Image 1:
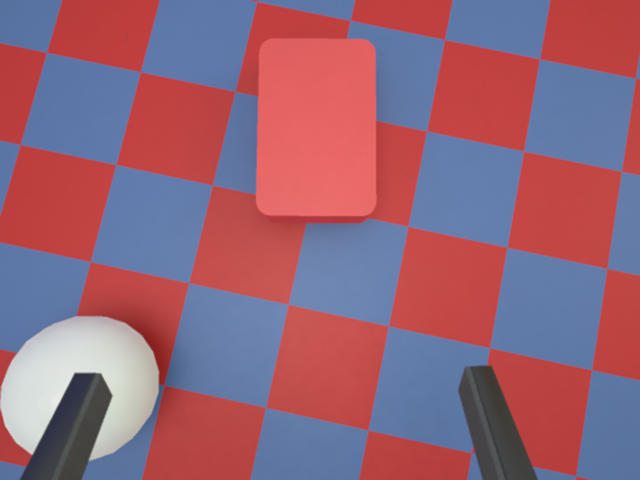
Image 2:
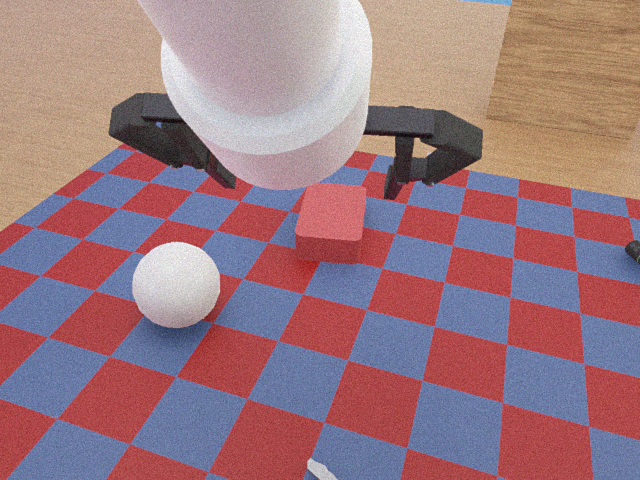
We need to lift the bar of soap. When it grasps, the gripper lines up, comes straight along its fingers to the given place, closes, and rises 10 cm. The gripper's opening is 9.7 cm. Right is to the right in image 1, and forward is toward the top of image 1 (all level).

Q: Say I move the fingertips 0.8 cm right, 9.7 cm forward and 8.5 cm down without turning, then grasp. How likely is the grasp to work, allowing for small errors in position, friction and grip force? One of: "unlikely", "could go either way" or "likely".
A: could go either way

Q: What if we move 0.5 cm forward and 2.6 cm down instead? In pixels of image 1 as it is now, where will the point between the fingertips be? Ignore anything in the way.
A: [290, 350]

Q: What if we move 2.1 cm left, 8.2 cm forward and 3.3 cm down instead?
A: [234, 131]

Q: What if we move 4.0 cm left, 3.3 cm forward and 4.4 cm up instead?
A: [58, 249]

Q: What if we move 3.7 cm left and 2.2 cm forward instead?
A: [151, 301]
